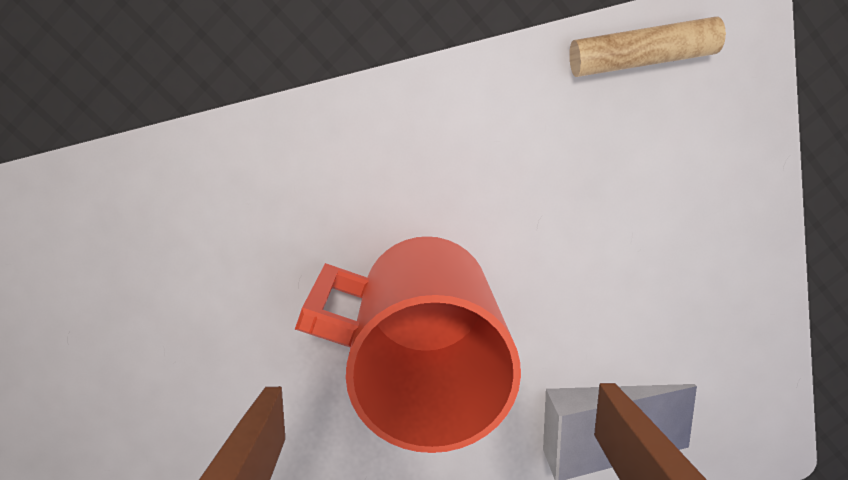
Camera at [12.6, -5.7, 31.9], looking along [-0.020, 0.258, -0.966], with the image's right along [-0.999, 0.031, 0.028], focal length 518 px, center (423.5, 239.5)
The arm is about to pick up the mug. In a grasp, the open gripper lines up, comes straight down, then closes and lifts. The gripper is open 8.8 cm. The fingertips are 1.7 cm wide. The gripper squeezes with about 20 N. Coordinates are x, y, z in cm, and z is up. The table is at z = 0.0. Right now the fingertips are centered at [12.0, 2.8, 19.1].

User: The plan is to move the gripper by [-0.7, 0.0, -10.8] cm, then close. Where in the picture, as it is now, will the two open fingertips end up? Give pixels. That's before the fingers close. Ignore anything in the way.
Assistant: [350, 281] and [532, 280]

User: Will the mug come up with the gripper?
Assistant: No

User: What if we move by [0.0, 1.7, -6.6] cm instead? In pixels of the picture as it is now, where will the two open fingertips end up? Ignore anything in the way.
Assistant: [325, 358] and [538, 356]

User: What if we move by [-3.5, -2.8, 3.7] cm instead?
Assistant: [402, 390] and [840, 386]

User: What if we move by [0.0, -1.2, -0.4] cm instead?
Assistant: [283, 366] and [593, 363]
